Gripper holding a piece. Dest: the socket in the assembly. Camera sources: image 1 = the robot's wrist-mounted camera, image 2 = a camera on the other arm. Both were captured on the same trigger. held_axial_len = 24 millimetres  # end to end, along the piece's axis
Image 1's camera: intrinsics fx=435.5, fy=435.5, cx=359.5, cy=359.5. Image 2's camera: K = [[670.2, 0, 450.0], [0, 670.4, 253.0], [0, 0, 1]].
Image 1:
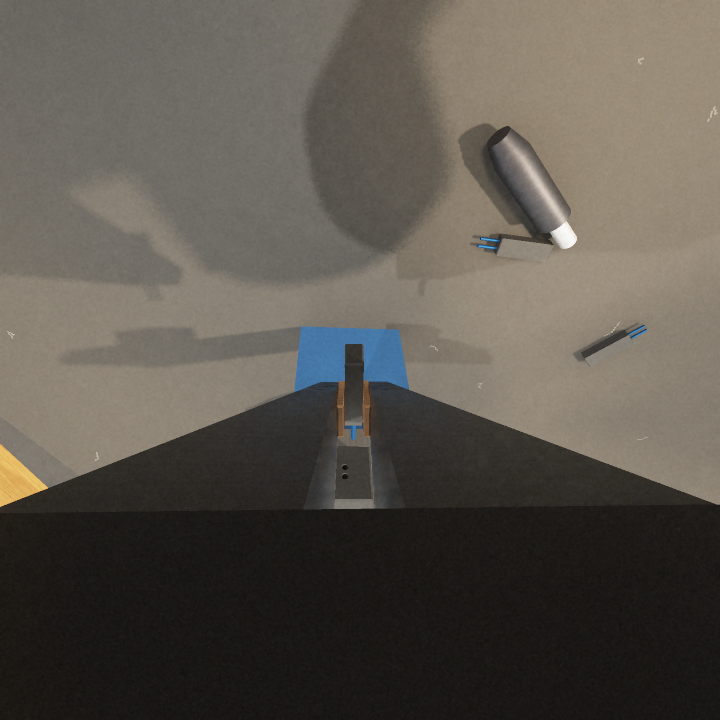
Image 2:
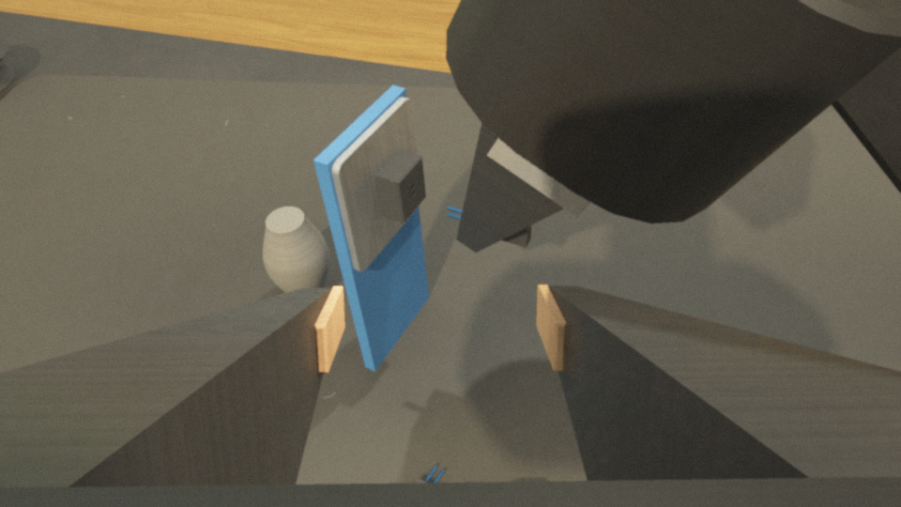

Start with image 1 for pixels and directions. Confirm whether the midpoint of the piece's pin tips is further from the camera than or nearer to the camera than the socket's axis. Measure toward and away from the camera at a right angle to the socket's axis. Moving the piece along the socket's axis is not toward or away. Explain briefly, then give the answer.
Image 1: leading end at (353,433), socket at (345,471)
Image 2: leading end at (448,211), socket at (413,190)
Let g be the gap along the axis, d the offset away from image 1's camera, and s the offset to the right in image 1
s ≈ 1.1 mm
In image 1 it looks 8.4 mm out along the axis: 0.56 g + 0.83 d - 0.01 s = 8.4
In image 2 it looks 10.9 mm out along the axis: 0.9 g + 0.29 d - 0.33 s = 10.9
Solving: g = 11.8 mm, d = 2.2 mm
Answer: further

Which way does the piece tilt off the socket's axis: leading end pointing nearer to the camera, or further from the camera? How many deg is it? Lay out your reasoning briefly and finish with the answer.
If it were straight, the piece would be seen about 39° from end-on
It's seen about 39° from end-on
Its back end leans 39 - 39 = 0°
Answer: 0°

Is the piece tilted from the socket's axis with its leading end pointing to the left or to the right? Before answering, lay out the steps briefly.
Leading end at (353,433)
20 mm back along its center line: (354,368)
If it were straight, that would be at (359,368)
The difference has a component of 5.3 px to the left
At about 5.14 px/mm, that's 5.3 / 5.14 = 1.0 mm
Its back end leans asin(1.0 / 20) = 3° that way, so its leading end points to the right
Answer: right
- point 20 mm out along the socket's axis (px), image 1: (349,416)
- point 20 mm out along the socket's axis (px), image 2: (476,211)
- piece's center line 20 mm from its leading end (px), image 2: (515,231)
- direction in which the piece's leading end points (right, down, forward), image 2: [-0.90, -0.29, 0.33]
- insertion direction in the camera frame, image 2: [-0.87, -0.32, 0.36]
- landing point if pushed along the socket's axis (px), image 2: (411,198)
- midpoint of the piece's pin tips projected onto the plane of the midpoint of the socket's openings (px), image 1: (350,464)

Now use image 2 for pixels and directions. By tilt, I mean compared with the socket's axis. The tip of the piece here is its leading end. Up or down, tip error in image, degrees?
Down 2°

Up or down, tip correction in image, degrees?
Up 2°
